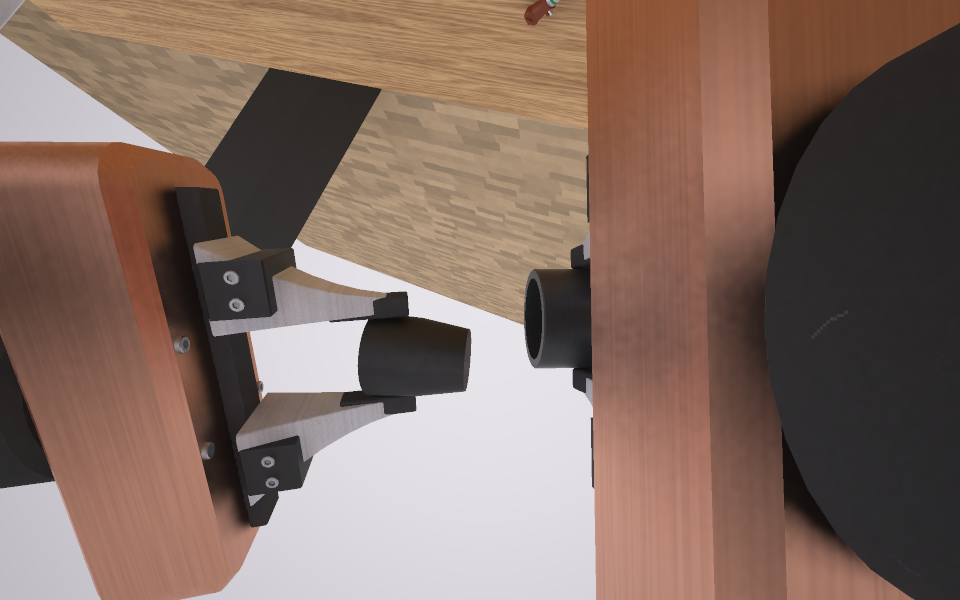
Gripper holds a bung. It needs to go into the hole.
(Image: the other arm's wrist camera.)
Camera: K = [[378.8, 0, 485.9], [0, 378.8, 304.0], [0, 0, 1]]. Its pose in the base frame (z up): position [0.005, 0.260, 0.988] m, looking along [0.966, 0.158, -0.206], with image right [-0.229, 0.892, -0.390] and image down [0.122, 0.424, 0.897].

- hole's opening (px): (532, 318)
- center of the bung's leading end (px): (467, 359)
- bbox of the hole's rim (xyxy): [525, 278, 542, 359]
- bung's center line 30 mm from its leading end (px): (387, 354)
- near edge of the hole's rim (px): (542, 316)
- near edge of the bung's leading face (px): (464, 361)
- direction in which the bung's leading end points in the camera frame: [1.00, 0.06, -0.06]
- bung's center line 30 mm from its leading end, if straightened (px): (384, 361)
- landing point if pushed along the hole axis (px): (530, 358)
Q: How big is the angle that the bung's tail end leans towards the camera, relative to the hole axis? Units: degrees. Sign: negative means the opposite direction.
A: -7.9
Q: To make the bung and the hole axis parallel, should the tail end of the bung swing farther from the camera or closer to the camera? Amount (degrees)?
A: closer, 7.9 degrees
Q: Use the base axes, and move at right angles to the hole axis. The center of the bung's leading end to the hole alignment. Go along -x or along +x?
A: -x
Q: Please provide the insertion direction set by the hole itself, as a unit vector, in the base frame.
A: [-0.15, 0.90, -0.41]
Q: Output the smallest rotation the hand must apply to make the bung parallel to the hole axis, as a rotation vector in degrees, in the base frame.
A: [-5, -4, -7]
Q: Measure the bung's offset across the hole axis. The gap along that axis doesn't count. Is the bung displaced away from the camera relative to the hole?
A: Yes
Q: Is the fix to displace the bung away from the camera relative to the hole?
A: No
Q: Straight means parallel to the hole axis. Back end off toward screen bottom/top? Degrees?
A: Toward screen top, 4.7°
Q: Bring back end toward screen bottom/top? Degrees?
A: Toward screen bottom, 4.7°
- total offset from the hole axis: 15.5 mm
